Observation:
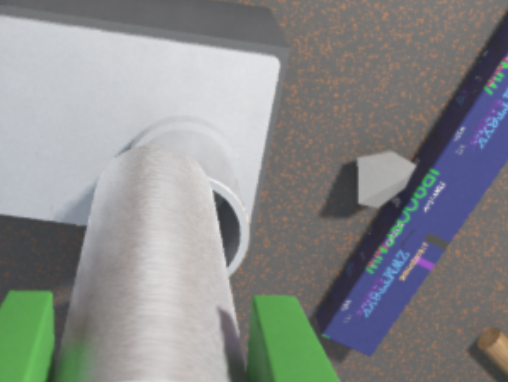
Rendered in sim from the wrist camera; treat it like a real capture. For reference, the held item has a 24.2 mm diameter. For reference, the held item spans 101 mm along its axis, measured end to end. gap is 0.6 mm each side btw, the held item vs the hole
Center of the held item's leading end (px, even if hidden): (153, 200)
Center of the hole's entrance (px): (187, 235)
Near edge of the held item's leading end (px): (151, 152)
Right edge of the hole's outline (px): (240, 233)
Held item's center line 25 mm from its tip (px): (153, 242)
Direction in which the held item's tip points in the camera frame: [-0.01, -0.43, 0.90]
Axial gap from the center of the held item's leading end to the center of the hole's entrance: 25.3 mm
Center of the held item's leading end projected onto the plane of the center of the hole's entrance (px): (154, 167)

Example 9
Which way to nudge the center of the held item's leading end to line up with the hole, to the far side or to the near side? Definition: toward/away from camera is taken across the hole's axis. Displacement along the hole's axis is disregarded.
Far side

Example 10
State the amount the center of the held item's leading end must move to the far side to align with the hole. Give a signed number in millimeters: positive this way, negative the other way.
16.8

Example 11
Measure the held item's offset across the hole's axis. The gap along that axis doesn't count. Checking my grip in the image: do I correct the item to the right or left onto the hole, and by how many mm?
Right, 7.1 mm
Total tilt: 0°
